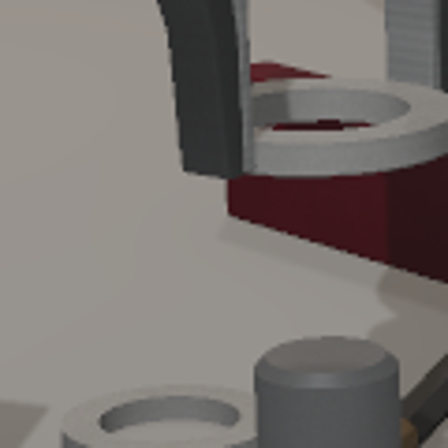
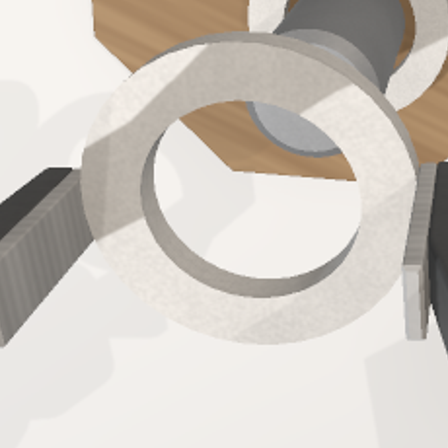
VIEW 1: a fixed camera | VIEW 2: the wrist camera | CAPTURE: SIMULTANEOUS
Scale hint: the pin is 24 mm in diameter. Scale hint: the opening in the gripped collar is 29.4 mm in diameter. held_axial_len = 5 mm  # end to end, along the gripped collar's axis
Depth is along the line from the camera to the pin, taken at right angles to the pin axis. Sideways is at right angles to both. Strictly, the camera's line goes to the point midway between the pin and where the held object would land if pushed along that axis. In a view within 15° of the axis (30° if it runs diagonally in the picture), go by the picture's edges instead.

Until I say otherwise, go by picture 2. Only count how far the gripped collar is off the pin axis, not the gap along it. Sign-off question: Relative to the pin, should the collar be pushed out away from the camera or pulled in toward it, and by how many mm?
In toward the camera, 1 mm
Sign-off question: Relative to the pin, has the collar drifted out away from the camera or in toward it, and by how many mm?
Out away from the camera, 1 mm
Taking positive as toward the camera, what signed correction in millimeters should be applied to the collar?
+1 mm
